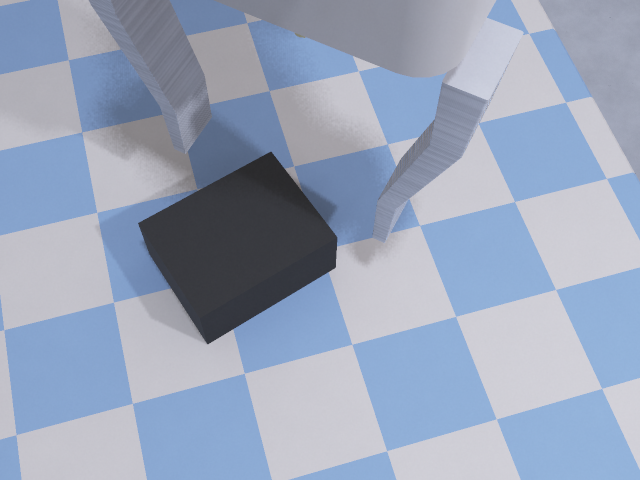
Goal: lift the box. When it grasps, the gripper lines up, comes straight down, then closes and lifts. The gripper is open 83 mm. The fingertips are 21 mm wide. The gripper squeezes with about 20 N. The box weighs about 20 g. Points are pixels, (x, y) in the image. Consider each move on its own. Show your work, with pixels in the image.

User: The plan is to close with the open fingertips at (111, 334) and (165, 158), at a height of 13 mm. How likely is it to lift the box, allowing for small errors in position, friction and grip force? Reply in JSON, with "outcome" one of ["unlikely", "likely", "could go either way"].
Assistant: Way in: clear.
The fingers overlap it by 14 mm from their tips.
They meet a corner or a slope.
That's too steep for friction to hold.
Answer: {"outcome": "unlikely"}

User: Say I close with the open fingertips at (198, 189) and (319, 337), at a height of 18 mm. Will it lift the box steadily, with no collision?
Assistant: Way in: clear.
The fingers overlap it by 9 mm from their tips.
Width at the pads: 48 mm
Once gripped, the pads press on it head-on.
Weight: about 20 g
Center of mass: (239, 246), 1 mm horizontally from the middle of where it's gripped
The pads can hold that.
Answer: Yes

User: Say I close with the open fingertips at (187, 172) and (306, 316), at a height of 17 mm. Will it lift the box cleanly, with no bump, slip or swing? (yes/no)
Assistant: Way in: clear.
The fingers overlap it by 10 mm from their tips.
Width at the pads: 49 mm
Once gripped, the pads press on it head-on.
Weight: about 20 g
Center of mass: (239, 246), 2 mm horizontally from the middle of where it's gripped
The pads can hold that.
Answer: yes
